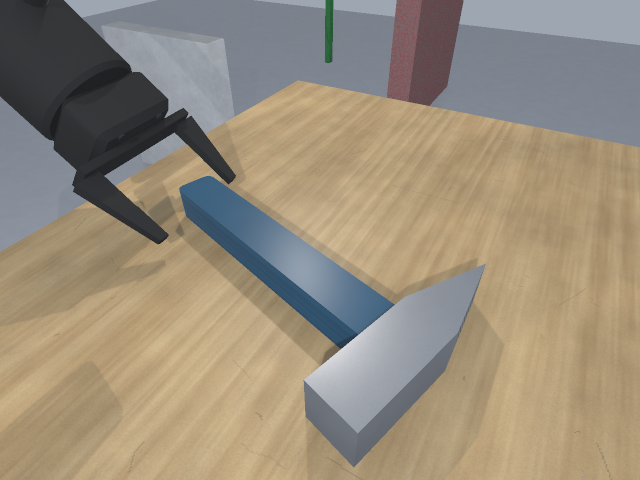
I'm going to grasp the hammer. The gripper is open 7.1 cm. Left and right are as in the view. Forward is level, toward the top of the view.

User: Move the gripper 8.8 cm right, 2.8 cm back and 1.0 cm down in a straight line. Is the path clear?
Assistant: No.
